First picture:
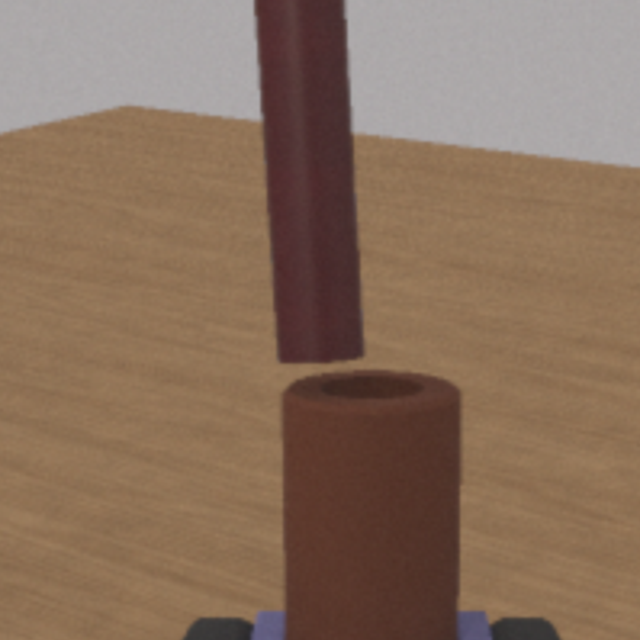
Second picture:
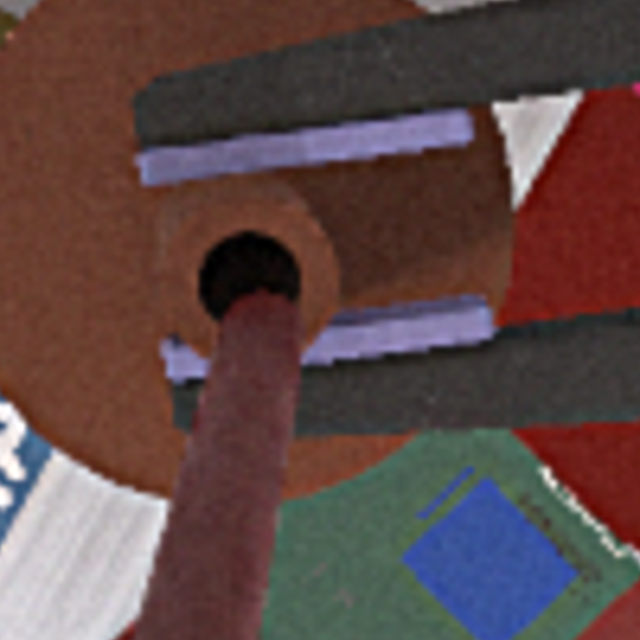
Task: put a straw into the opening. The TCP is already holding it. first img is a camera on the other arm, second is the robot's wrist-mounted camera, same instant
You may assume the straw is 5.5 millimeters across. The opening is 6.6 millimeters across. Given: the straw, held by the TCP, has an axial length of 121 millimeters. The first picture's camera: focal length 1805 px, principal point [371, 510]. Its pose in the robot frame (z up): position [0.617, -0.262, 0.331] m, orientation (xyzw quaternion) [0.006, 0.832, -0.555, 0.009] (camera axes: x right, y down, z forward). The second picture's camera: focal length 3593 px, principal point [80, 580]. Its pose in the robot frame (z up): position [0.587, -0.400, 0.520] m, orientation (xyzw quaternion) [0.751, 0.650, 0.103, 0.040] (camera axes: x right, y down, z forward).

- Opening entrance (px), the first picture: [371, 387]
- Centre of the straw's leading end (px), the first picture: [321, 358]
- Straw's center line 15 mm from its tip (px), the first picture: [306, 112]
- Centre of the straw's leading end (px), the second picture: [263, 335]
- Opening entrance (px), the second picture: [249, 283]
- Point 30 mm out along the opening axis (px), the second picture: [269, 341]
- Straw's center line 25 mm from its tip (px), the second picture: [244, 418]
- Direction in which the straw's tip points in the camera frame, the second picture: [0.09, -0.25, 0.96]
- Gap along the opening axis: 2 mm
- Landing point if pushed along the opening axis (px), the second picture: [261, 331]
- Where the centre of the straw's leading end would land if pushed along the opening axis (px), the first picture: [321, 388]
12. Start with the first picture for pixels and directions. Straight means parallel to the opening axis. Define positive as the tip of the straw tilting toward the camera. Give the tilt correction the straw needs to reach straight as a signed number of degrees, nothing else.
-5
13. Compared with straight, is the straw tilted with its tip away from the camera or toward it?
It's tilted with its tip toward the camera.
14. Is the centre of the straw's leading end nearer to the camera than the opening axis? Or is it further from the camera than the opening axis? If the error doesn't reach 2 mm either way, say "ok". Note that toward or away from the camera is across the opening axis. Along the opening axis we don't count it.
ok
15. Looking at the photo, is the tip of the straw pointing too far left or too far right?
It's pointing too far right.
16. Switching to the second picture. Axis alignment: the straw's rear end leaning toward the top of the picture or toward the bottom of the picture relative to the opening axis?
Down
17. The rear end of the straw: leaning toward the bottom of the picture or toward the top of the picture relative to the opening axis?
Down
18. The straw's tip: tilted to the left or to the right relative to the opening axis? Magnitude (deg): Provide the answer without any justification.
5 degrees right
